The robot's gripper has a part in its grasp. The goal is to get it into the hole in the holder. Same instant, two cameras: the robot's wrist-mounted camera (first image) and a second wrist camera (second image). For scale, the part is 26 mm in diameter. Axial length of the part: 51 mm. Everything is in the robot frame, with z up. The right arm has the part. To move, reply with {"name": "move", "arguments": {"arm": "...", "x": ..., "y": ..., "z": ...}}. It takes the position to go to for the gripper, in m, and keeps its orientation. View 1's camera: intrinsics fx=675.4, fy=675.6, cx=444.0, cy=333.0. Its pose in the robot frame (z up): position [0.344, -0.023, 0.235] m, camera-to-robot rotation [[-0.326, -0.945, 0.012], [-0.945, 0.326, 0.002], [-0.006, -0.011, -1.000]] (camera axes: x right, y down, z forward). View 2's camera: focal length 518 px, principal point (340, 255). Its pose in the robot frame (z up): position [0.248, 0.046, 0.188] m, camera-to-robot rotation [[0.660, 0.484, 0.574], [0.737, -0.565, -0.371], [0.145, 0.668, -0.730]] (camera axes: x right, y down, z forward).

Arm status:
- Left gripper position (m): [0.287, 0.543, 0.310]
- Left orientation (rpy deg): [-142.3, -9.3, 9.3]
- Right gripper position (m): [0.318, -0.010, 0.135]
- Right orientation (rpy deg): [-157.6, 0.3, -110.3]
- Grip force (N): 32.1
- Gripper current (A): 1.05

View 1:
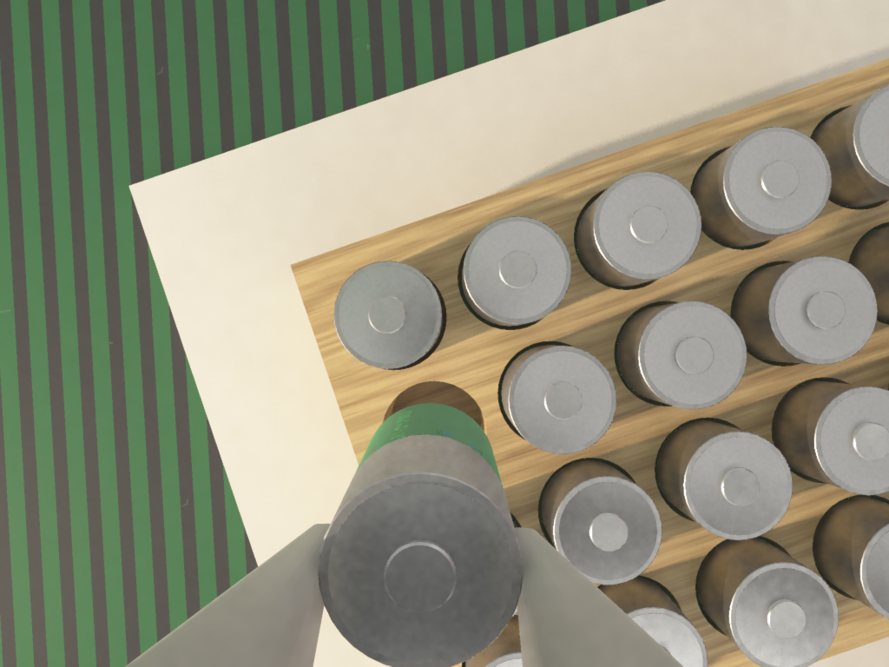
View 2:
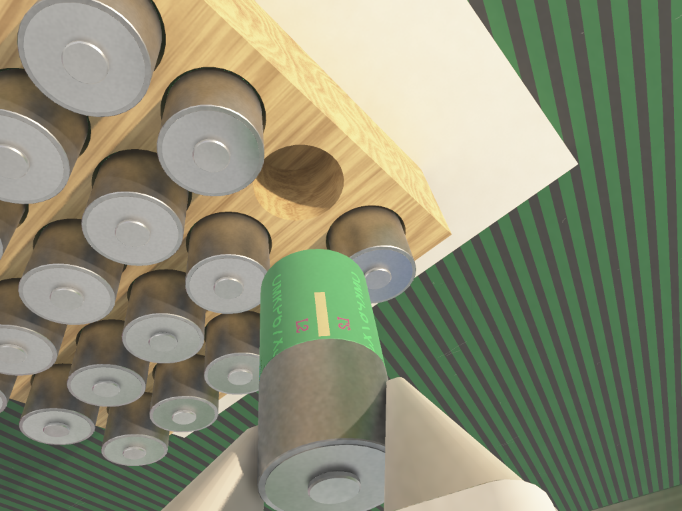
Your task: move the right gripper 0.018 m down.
{"name": "move", "arguments": {"arm": "right", "x": 0.318, "y": -0.010, "z": 0.117}}

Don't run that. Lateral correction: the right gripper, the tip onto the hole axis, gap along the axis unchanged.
{"name": "move", "arguments": {"arm": "right", "x": 0.318, "y": -0.010, "z": 0.135}}
